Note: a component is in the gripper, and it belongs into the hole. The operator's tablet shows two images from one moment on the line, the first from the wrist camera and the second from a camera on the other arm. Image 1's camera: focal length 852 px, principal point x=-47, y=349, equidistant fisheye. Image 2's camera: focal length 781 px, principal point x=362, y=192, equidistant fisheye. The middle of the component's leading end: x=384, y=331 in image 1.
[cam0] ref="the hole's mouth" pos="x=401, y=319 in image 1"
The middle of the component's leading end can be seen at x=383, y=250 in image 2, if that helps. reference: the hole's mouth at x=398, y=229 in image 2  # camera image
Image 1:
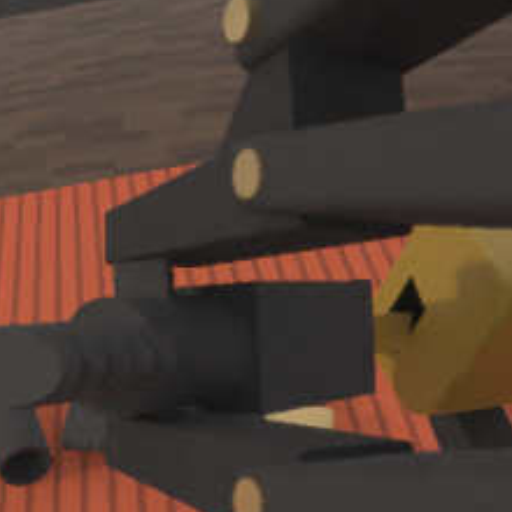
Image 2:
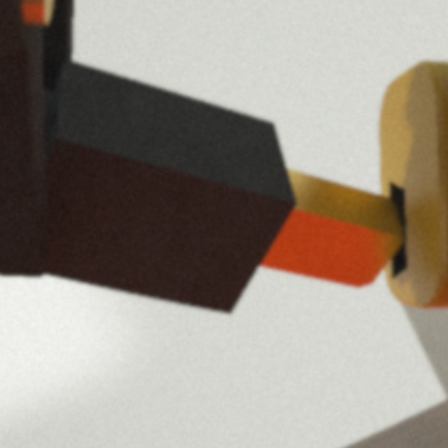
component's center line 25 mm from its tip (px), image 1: x=307, y=338
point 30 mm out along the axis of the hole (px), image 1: x=264, y=323
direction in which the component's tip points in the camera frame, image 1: [0.85, -0.06, 0.52]
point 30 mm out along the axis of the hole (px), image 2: x=191, y=233
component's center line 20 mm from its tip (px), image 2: x=259, y=219
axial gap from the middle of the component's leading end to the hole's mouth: 0.0024 m
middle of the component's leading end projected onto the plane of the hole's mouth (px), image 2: x=399, y=249
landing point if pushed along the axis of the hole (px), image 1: x=394, y=330
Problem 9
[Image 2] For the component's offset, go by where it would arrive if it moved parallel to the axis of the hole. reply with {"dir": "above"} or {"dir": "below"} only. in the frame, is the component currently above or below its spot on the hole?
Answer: {"dir": "below"}
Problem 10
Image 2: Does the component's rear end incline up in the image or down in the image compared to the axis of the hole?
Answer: up
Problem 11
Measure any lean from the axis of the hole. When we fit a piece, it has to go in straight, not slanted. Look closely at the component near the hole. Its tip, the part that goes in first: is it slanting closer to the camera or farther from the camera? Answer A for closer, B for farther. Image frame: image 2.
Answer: B
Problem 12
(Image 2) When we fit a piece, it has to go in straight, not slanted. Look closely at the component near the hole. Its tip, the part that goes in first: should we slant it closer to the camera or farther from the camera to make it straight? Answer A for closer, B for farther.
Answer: A
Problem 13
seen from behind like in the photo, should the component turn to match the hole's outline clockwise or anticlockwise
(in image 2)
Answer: anticlockwise
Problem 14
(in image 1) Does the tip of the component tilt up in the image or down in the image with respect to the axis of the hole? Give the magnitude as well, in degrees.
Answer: 1.4 deg up
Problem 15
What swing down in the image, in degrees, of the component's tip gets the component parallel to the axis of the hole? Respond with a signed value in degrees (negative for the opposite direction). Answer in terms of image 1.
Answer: 1.4
